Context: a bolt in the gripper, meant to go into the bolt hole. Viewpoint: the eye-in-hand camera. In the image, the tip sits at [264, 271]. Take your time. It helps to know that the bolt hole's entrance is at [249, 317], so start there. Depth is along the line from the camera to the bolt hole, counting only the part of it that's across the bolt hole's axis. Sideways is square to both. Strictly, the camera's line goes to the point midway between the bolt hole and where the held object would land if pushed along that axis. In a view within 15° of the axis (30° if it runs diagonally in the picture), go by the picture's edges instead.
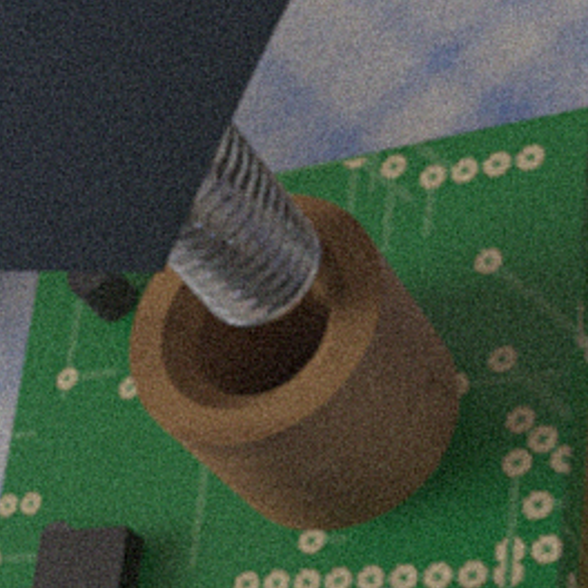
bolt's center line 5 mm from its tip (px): [229, 230]
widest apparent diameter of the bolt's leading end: 127 px
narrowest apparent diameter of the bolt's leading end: 94 px
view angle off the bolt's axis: 40°
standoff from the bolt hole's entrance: 1.4 mm
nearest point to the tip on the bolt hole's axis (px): [240, 306]
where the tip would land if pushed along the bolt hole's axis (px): [273, 283]
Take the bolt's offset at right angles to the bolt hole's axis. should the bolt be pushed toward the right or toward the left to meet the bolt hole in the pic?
toward the left
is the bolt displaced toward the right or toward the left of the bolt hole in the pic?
toward the right
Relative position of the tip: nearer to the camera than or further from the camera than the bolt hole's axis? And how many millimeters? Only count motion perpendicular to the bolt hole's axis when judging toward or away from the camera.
further, 0.8 mm
